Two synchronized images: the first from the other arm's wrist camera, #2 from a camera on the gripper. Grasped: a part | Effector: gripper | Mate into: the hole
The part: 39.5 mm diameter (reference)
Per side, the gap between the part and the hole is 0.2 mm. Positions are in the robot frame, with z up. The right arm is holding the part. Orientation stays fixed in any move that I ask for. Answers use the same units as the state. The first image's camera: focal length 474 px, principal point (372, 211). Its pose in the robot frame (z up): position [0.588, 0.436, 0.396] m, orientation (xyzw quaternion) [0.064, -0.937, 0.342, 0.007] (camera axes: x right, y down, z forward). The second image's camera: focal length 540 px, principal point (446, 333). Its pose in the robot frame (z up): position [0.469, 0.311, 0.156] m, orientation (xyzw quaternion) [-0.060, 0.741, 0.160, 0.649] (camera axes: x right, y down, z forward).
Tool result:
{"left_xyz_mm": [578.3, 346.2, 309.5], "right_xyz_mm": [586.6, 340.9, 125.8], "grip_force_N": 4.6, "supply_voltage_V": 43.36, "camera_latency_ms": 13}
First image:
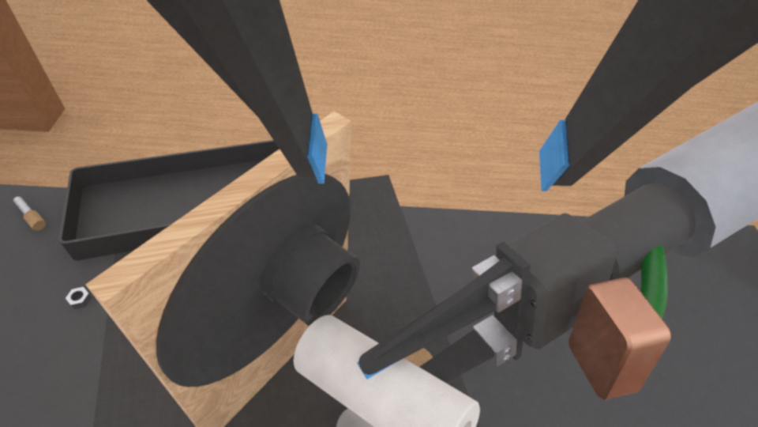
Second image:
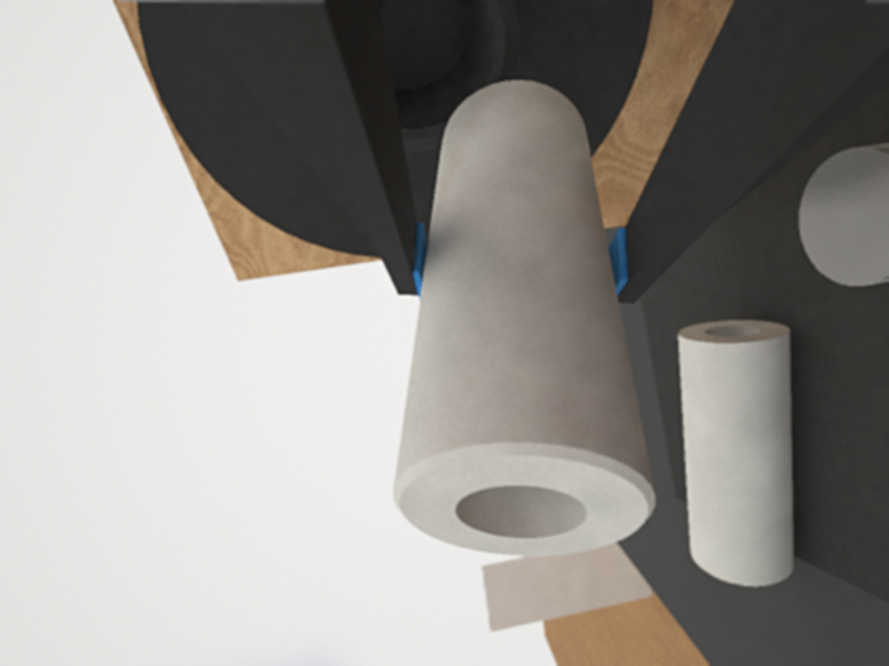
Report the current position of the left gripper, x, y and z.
[578.3, 346.2, 309.5]
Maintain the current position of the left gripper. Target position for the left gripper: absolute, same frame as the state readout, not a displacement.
[578.3, 346.2, 309.5]
